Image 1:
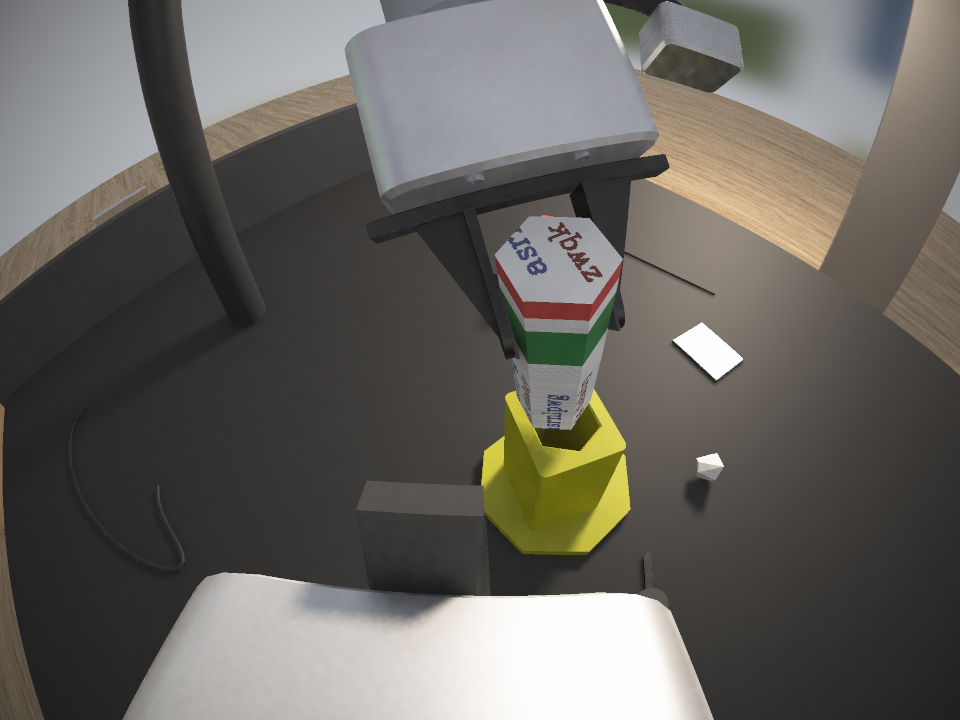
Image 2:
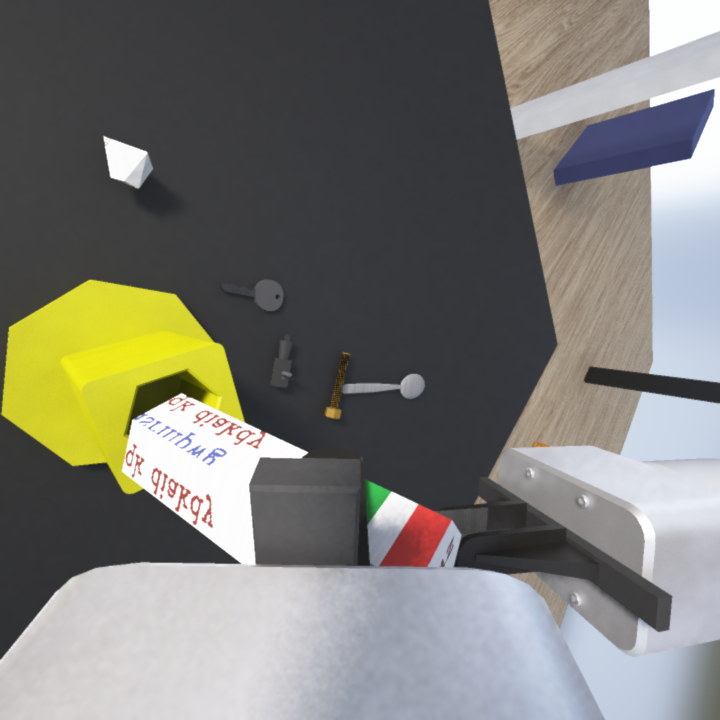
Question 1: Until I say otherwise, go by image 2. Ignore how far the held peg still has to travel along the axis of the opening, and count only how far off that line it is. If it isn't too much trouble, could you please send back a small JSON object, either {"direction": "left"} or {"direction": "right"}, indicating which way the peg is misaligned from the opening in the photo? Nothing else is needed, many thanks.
{"direction": "left"}
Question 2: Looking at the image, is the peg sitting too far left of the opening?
Yes
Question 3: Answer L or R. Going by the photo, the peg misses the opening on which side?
L
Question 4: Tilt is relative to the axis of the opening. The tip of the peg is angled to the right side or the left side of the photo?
It is angled to the left side.
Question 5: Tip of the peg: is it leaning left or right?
Left.
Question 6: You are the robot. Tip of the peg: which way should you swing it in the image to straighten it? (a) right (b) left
a
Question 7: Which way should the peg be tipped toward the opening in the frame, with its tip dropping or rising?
dropping
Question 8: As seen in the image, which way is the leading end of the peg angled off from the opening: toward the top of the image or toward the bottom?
top
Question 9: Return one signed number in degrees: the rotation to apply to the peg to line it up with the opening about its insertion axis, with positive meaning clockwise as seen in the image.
4
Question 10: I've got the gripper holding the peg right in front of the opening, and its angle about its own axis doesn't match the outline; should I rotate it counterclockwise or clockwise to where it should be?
Rotate it 4° clockwise.
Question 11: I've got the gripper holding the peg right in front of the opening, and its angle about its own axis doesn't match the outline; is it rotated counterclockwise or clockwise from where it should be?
It's rotated 4° counterclockwise from where it should be.
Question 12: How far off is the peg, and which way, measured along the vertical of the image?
5.9 mm toward the bottom
